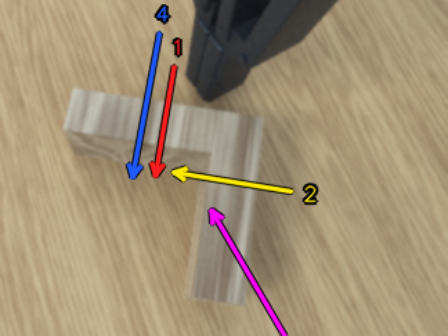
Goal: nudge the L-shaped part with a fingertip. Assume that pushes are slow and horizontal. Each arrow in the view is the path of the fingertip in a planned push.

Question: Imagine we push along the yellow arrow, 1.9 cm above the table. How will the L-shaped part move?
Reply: It slides along with almost no turn.
